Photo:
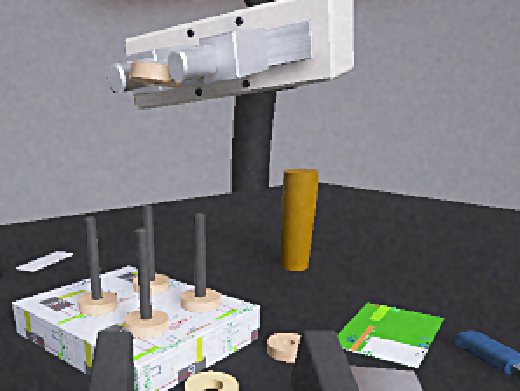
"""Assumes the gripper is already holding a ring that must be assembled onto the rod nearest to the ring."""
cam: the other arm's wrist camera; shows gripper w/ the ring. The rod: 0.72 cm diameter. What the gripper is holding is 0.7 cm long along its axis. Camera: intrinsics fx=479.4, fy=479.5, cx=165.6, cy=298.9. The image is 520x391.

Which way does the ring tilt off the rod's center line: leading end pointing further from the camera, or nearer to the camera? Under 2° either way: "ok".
Nearer
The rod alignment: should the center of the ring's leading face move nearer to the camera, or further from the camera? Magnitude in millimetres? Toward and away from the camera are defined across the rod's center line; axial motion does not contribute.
Unclear from this view: probably between 23 mm nearer and 5 mm nearer. A closer look or another angle would help.
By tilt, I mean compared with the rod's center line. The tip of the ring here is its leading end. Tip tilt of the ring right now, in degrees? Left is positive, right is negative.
+10°
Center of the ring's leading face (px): (154, 82)
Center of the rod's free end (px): (141, 228)
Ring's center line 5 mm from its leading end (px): (155, 72)
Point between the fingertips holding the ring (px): (144, 73)
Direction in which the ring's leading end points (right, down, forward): [-0.13, 0.94, 0.30]
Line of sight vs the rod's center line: 77°
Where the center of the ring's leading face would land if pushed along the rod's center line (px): (160, 223)
